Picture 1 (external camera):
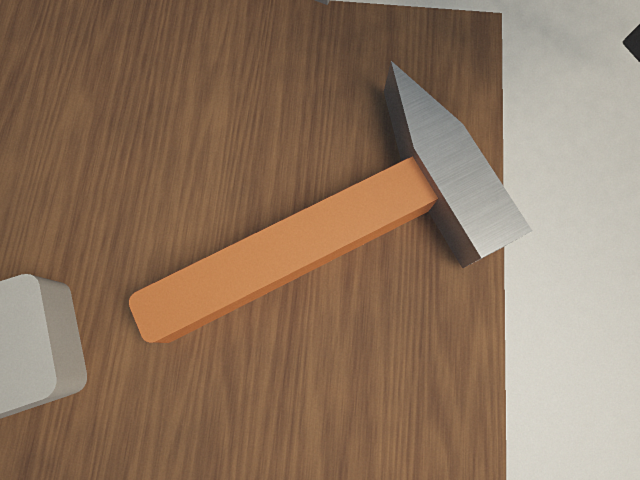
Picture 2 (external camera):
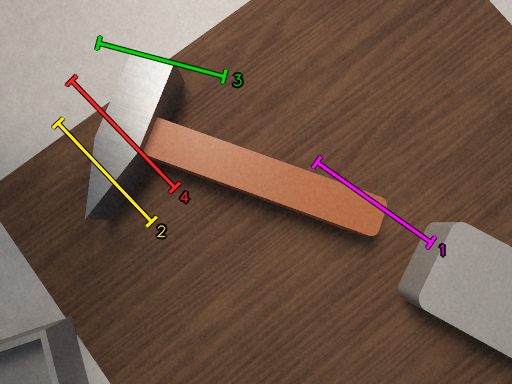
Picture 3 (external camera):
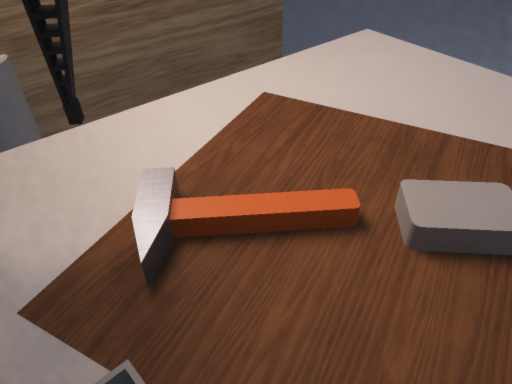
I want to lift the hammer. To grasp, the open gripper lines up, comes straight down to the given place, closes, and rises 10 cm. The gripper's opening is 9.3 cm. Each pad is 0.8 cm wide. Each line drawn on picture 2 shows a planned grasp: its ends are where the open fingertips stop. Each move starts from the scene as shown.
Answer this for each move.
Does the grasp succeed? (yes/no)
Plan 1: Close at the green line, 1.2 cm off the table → no
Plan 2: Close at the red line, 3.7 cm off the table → no
